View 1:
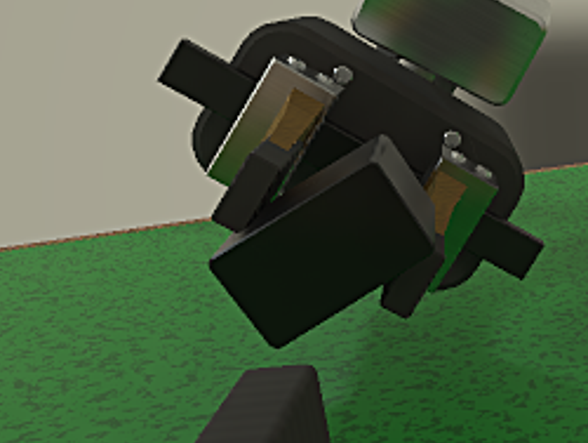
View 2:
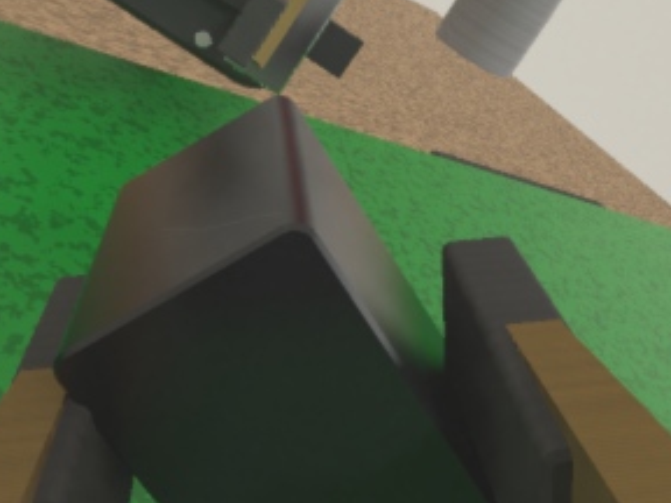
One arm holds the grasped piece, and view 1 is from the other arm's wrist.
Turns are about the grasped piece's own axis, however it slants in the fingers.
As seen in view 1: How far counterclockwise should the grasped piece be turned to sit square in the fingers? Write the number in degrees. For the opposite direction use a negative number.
27
